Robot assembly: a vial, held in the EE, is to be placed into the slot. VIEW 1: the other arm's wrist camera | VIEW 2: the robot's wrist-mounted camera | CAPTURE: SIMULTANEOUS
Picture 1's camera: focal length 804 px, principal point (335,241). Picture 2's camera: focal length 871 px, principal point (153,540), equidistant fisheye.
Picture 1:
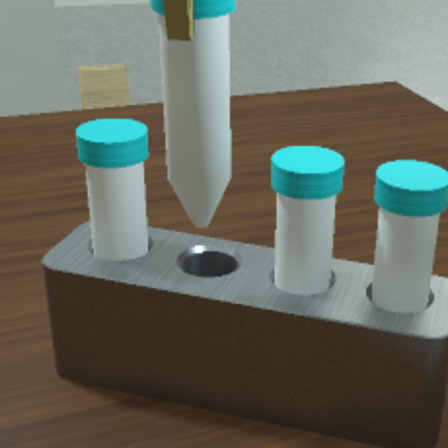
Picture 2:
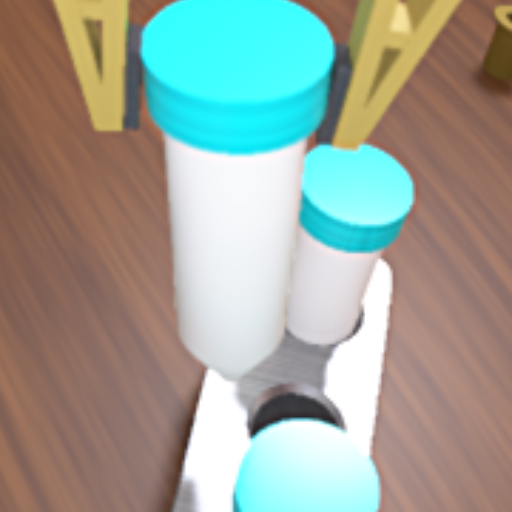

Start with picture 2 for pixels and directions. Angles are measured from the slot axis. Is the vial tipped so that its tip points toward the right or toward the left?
Its tip points toward the right.
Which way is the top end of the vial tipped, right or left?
It's tipped left.
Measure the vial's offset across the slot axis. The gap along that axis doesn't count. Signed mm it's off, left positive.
19.8 mm
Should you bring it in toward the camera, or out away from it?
Out away from it
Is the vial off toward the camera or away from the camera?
toward the camera
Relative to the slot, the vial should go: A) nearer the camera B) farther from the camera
B
